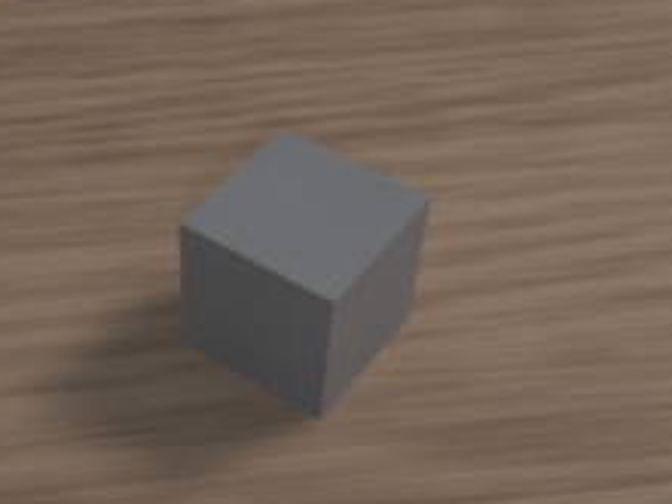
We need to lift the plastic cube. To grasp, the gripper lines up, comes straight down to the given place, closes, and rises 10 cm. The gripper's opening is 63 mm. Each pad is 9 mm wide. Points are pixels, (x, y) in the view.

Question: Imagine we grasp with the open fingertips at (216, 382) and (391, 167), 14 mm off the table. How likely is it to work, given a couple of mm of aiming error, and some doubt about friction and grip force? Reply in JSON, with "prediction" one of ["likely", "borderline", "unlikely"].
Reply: {"prediction": "likely"}
